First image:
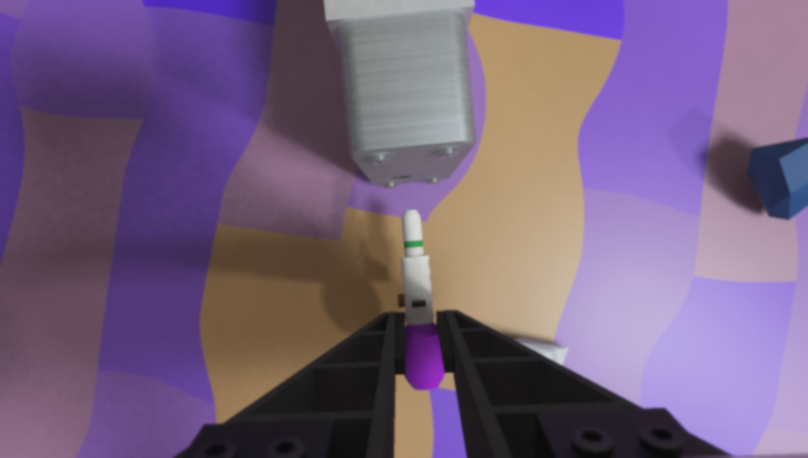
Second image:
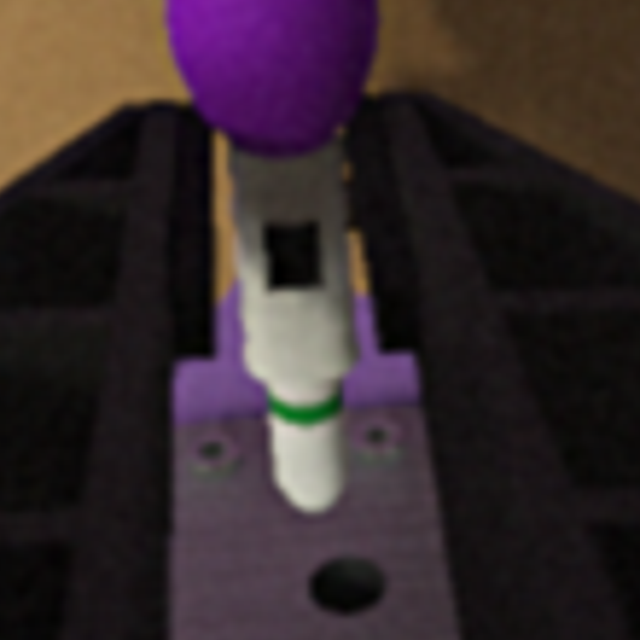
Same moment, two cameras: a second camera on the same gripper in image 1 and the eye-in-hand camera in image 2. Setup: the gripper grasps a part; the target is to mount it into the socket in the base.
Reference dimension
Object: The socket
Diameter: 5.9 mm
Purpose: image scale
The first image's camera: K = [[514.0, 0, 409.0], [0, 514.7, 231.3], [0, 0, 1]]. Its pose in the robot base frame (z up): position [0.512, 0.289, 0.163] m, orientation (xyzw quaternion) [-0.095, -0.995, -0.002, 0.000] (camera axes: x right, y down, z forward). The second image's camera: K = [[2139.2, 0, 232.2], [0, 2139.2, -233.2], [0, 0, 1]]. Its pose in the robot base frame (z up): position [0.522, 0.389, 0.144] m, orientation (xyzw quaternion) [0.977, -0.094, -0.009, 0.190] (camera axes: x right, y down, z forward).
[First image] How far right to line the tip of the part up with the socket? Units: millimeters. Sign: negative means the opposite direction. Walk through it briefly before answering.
Leading end at (410, 210), socket at (400, 177)
Gap along the axis ≈ 9.4 mm
Pushed straight in, it lands at (406, 176)
Its miss has a component of 6.0 px right
Scale that way ≈ 3.63 px/mm
Offset = 6.0 / 3.63 = 1.7 mm
So: -1.7
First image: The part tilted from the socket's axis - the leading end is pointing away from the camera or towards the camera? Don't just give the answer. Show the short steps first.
Leading end at (410, 210)
30 mm back along its center line: (419, 320)
If it were straight, that would be at (420, 319)
The difference has a component of 0.5 px towards the camera
At about 0.65 px/mm, that's 0.5 / 0.65 = 0.8 mm
Its rear end leans asin(0.8 / 30) = 2° that way, so its leading end points away from the camera
So: away
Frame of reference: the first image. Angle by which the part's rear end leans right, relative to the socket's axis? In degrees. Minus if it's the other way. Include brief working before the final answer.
Leading end at (410, 210)
30 mm back along its center line: (419, 320)
If it were straight, that would be at (420, 319)
The difference has a component of 0.9 px left
At about 3.65 px/mm, that's 0.9 / 3.65 = 0.2 mm
Its rear end leans asin(0.2 / 30) = 0° that way
So: 0
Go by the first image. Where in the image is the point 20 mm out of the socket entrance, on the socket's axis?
(407, 249)
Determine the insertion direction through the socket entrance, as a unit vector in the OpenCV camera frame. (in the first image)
[-0.10, -1.00, 0.00]
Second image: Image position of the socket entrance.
(347, 585)
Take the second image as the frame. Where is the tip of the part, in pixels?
(315, 493)
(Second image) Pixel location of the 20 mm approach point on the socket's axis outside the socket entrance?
(326, 361)
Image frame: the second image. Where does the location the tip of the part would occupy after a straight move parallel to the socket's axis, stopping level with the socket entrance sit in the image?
(325, 595)
